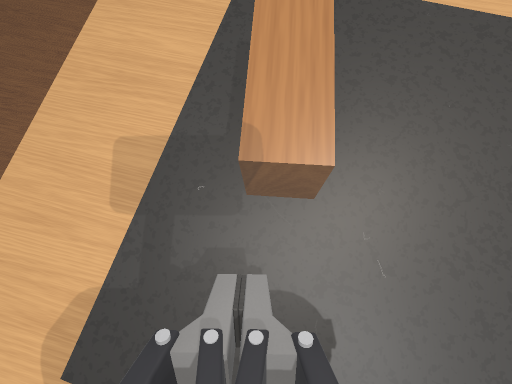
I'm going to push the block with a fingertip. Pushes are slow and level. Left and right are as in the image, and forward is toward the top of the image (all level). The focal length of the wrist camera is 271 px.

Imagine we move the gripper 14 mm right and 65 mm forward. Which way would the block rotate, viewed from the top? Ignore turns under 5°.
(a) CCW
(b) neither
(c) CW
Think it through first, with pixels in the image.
The push goes from (242, 292) to (273, 152).
In the image, it goes mostly up.
The center of mass is at (286, 104). Projected to the push's height, it's at (288, 90).
The push's line passes through the center of mass.
Pushing up, through the center of mass, slides it with almost no turn.
Answer: b
